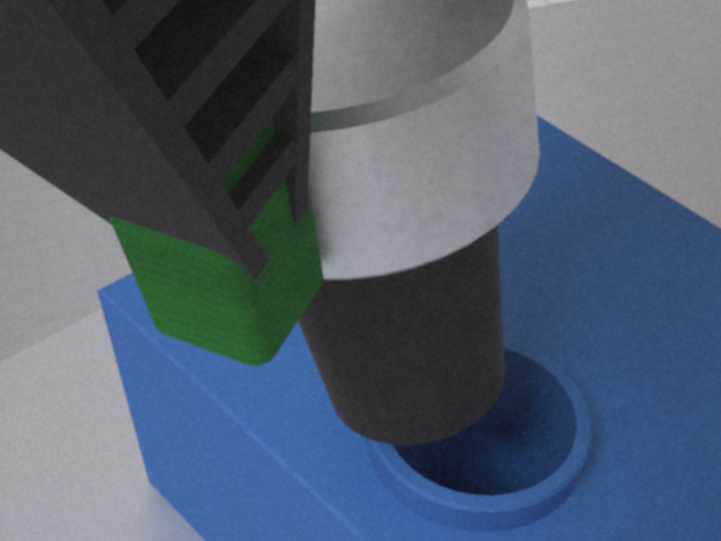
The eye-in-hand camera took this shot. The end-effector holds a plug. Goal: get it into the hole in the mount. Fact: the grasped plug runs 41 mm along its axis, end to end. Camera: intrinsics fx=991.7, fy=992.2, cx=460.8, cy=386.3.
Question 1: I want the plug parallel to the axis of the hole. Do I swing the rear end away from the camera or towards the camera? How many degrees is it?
towards, 2°
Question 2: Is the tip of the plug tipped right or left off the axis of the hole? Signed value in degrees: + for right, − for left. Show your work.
Tip at (416, 377)
30 mm back along its center line: (363, 138)
If it were straight, that would be at (433, 146)
The difference has a component of 71.9 px left
At about 11.65 px/mm, that's 71.9 / 11.65 = 6.2 mm
Its rear end leans asin(6.2 / 30) = 12° that way, so its tip points right
So: 12
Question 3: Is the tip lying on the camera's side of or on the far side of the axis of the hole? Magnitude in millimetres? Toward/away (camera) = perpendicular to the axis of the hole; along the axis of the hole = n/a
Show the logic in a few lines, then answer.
Tip at (416, 377), hole at (480, 415)
Gap along the axis ≈ 7.5 mm
Pushed straight in, it lands at (413, 420)
Its miss has a component of 12.9 px towards the camera
Scale that way ≈ 6.79 px/mm
Offset = 12.9 / 6.79 = 1.9 mm
So: camera's side, 1.9 mm
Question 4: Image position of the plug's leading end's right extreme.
(504, 374)
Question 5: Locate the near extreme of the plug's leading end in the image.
(405, 445)
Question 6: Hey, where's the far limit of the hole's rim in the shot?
(487, 345)
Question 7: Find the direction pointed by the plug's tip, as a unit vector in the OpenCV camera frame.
[0.12, 0.68, 0.72]
